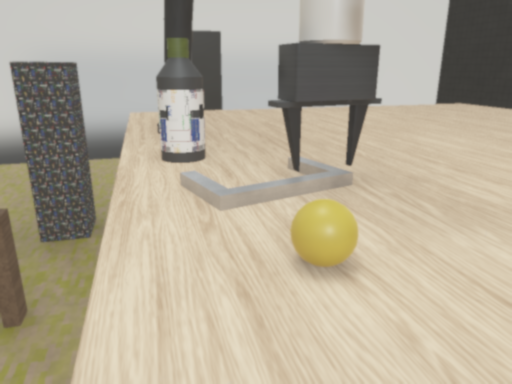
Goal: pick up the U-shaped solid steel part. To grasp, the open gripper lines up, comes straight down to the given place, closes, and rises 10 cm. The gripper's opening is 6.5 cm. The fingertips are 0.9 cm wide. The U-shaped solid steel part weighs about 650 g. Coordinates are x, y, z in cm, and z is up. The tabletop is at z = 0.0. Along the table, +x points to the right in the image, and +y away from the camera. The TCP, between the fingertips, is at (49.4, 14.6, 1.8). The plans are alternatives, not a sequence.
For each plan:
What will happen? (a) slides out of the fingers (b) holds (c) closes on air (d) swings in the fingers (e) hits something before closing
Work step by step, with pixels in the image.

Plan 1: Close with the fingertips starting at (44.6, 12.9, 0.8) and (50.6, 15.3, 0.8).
Open fingertips: (281, 181) and (332, 175)
Their height above the table: 0.8 cm
Way in: a finger hits the U-shaped solid steel part at (335, 170).
Answer: e

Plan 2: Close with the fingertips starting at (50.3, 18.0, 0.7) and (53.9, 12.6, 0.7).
Open fingertips: (325, 170) and (367, 182)
Their height above the table: 0.7 cm
Way in: a finger hits the U-shaped solid steel part at (323, 164).
Answer: e

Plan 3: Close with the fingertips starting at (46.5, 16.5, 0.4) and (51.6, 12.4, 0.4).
Open fingertips: (295, 175) and (346, 185)
Their height above the table: 0.4 cm
Way in: clear.
The fingers overlap it by 1.1 cm from their tips.
Width at the pads: 2.0 cm
Once gripped, the pads press on it about 15° from head-on.
Weight: about 650 g
Center of mass: (274, 182), 6.3 cm horizontally from the middle of where it's gripped
That's more twist than the pads can resist.
Answer: d

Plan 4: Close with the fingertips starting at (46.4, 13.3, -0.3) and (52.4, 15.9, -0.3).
Open fingertips: (297, 189) and (346, 183)
Their height above the table: -0.3 cm
Way in: a finger hits the table at (298, 187).
Answer: e
